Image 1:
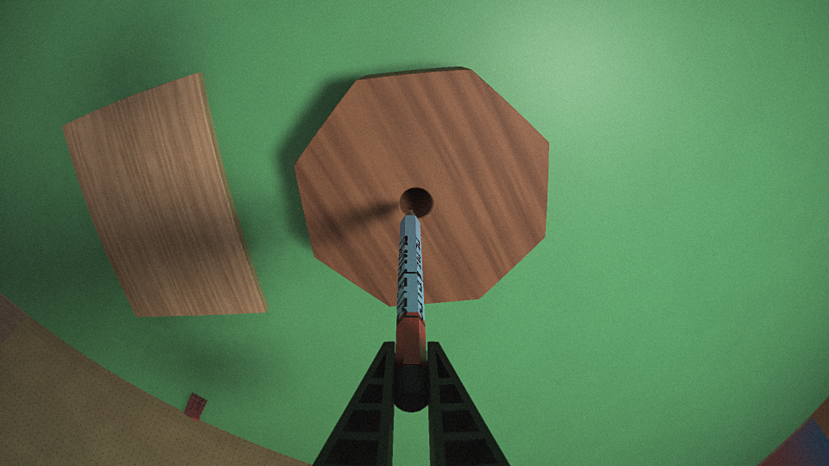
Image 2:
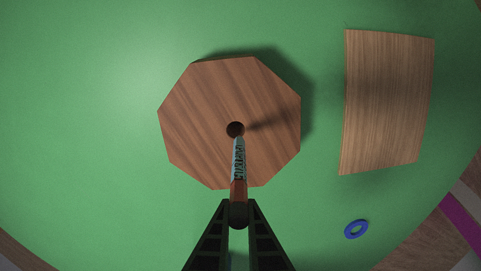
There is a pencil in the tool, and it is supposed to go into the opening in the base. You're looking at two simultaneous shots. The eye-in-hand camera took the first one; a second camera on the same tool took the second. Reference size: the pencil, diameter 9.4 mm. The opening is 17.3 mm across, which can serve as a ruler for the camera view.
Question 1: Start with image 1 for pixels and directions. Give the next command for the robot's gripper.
Swing the pencil's back end 4 degrees to the near side, pivoting on its leading end. Move the pencil 3.0 mm right. Then push it straight in.
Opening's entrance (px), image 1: [415, 203]
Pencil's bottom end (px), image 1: [409, 208]
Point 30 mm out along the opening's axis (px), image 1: [416, 228]
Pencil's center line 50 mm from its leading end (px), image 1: [410, 266]
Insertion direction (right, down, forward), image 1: [0.00, -0.47, 0.88]
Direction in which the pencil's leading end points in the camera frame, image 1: [-0.01, -0.54, 0.84]
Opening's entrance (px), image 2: [235, 130]
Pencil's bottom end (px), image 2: [239, 135]
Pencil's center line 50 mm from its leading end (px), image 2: [239, 159]
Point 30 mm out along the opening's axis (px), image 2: [235, 144]
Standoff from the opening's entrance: 9.1 mm
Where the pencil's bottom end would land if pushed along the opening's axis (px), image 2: [239, 131]
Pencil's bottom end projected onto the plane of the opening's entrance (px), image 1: [410, 202]
